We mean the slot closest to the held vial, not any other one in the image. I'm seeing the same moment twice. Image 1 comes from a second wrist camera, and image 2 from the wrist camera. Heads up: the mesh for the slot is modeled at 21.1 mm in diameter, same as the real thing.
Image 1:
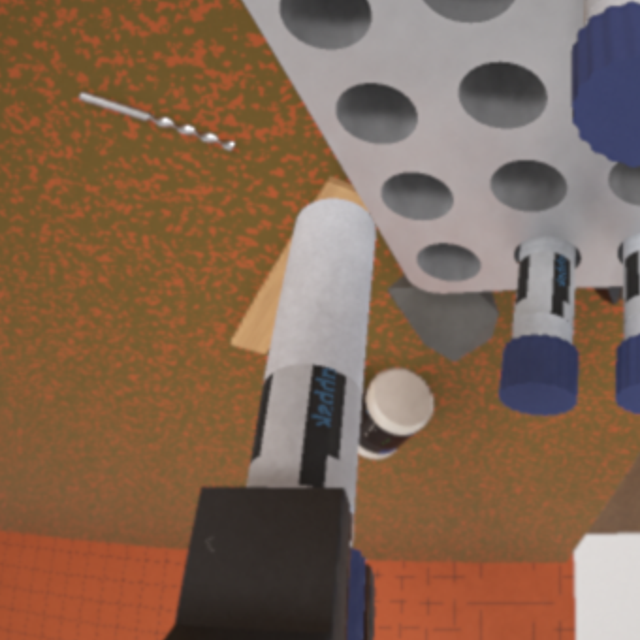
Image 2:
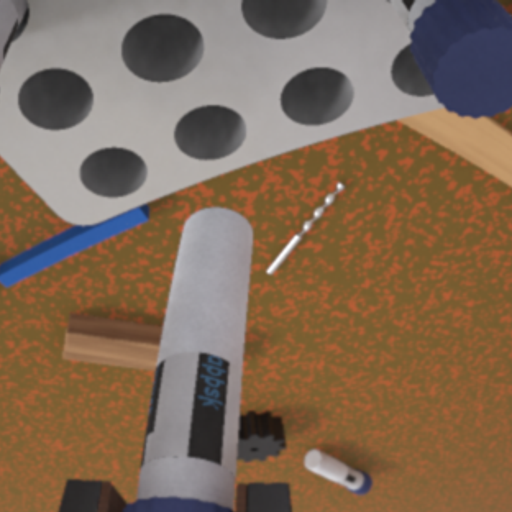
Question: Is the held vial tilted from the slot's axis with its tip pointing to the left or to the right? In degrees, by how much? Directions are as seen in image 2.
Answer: 10° right
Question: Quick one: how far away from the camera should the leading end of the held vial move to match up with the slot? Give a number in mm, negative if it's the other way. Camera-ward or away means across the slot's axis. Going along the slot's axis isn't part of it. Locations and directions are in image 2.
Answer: -1.5
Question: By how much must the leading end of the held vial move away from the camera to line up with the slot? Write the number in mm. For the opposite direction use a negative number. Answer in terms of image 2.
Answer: -1.5
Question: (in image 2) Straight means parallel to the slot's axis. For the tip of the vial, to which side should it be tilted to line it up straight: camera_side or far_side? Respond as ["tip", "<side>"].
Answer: ["tip", "camera_side"]
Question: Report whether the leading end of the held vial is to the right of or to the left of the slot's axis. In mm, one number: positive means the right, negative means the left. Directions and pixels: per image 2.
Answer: -0.4
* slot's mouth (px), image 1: (376,114)
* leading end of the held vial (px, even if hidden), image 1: (336,226)
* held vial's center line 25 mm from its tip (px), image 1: (322,313)
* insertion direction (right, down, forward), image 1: [0.12, -0.92, 0.38]
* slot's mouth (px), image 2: (210,133)
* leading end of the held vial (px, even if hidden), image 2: (218,232)
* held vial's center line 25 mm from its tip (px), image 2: (207,307)
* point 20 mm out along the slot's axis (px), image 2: (214,179)
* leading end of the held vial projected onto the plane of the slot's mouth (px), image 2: (209,137)
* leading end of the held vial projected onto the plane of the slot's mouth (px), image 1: (370,113)
